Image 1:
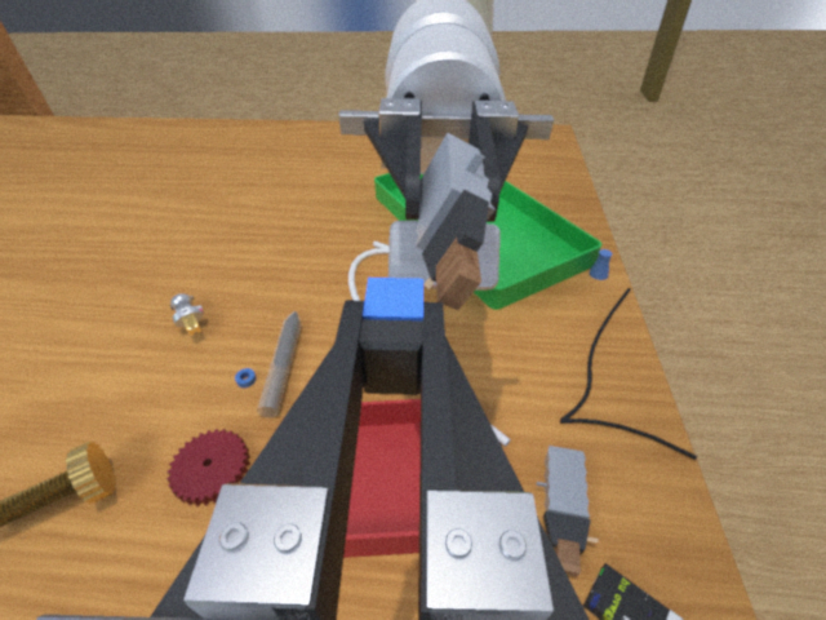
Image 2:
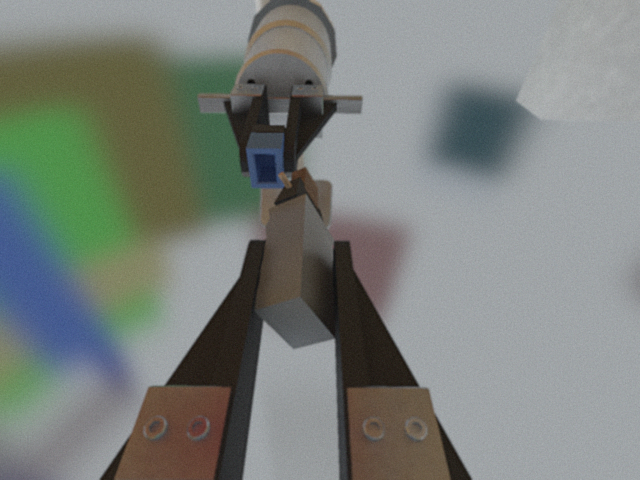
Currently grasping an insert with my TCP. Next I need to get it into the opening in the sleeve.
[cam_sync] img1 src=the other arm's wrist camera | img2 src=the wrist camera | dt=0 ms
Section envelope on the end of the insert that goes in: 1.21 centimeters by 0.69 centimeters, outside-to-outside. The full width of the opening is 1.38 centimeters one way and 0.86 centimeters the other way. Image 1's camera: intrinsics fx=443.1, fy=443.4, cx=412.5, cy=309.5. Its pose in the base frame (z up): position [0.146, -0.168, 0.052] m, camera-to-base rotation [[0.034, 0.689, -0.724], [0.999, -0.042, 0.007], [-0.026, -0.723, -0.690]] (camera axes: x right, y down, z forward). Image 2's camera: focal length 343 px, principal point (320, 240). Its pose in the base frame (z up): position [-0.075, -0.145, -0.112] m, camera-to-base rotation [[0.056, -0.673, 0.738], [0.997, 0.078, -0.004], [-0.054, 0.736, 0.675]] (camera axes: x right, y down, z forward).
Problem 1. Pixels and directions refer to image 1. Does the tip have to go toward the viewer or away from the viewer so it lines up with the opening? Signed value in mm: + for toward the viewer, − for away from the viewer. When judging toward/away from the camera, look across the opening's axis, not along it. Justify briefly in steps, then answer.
Tip at (459, 293), opening at (396, 305)
Gap along the axis ≈ 0.2 mm
Pushed straight in, it lands at (459, 293)
Its miss has a component of 11.4 px toward the viewer
Scale that way ≈ 2.67 px/mm
Offset = 11.4 / 2.67 = 4.3 mm
Final answer: -4.3

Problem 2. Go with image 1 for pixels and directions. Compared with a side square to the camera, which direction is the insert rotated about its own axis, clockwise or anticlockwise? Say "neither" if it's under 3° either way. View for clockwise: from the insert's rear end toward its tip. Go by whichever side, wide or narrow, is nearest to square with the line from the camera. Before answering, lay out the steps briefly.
Across its tip, its midline runs from (448, 288) to (469, 297)
Square to the camera, that would run from (447, 294) to (471, 292)
So it's rolled about 35° anticlockwise
Final answer: Anticlockwise

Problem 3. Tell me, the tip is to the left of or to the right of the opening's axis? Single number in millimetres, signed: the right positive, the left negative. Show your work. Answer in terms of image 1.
Tip at (459, 293), opening at (396, 305)
Gap along the axis ≈ 0.2 mm
Pushed straight in, it lands at (459, 293)
Its miss has a component of 62.7 px to the right
Scale that way ≈ 3.62 px/mm
Offset = 62.7 / 3.62 = 17.3 mm
Final answer: 17.3

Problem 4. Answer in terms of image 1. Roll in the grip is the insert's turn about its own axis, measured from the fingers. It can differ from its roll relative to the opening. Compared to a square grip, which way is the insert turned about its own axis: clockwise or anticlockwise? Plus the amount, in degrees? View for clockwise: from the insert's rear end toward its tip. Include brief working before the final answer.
Across its tip, its midline runs from (448, 288) to (469, 297)
Square in the fingers, that would run from (447, 292) to (470, 293)
So it's rolled about 26° anticlockwise
Final answer: Anticlockwise, 26°

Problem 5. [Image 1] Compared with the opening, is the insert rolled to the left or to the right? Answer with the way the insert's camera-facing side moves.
Right

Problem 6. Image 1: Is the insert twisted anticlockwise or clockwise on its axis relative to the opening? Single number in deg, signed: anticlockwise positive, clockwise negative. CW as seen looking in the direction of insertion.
26
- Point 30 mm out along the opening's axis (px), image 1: (400, 242)
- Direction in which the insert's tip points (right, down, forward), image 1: [-0.02, 0.69, -0.72]
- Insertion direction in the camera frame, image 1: [-0.02, 0.69, -0.72]
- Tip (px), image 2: (305, 179)
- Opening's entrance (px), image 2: (265, 169)
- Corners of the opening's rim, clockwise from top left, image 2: (254, 154), (274, 155), (276, 182), (257, 182)
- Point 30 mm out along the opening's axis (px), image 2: (256, 212)
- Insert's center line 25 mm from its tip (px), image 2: (303, 214)
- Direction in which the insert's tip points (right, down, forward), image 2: [0.00, -0.68, 0.73]
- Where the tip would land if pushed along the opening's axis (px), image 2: (305, 179)

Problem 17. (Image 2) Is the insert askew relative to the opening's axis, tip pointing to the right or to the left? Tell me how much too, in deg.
0°

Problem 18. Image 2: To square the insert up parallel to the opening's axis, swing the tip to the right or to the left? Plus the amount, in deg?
0°
